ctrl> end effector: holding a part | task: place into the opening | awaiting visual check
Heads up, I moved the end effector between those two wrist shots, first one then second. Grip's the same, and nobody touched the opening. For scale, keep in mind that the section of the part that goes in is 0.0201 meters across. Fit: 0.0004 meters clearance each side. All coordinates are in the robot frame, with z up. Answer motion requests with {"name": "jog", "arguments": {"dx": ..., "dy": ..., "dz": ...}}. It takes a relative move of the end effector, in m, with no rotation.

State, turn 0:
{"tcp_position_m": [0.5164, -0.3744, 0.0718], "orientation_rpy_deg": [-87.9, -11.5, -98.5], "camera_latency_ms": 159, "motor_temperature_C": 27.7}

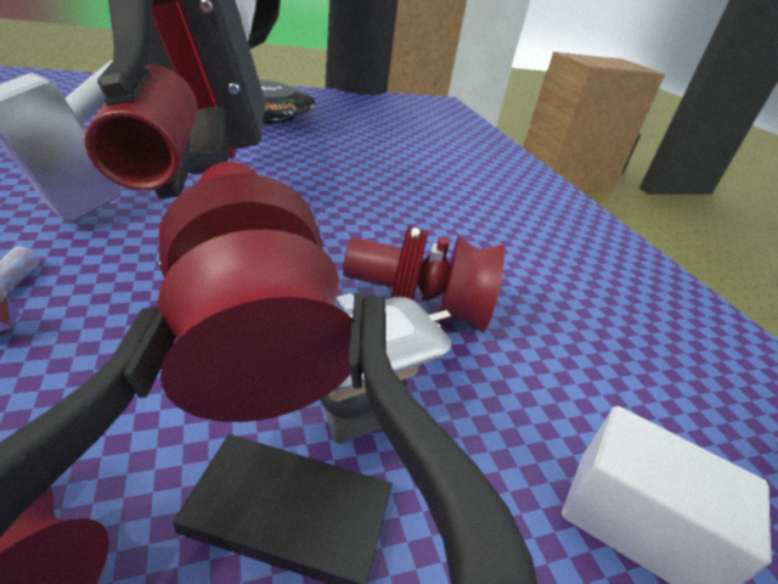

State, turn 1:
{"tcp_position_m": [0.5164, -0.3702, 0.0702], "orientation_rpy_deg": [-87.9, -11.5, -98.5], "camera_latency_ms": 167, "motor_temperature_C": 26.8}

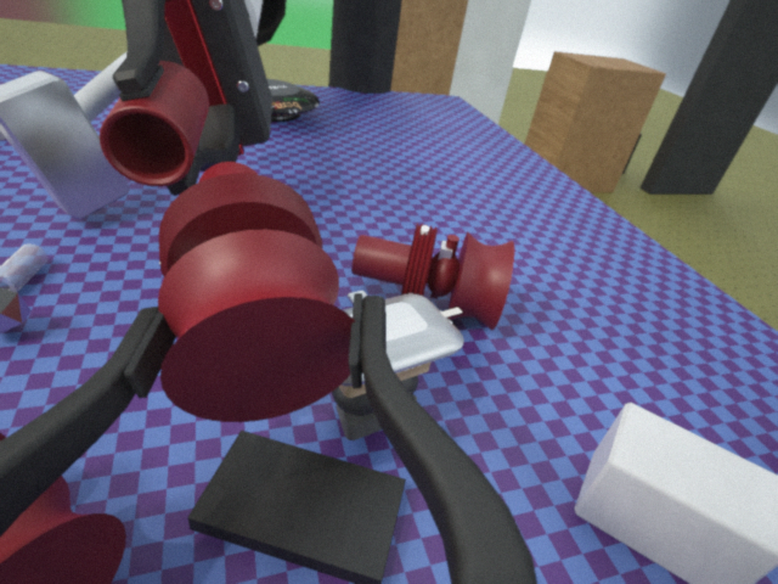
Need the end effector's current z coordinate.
0.0702
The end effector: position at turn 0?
[0.5164, -0.3744, 0.0718]
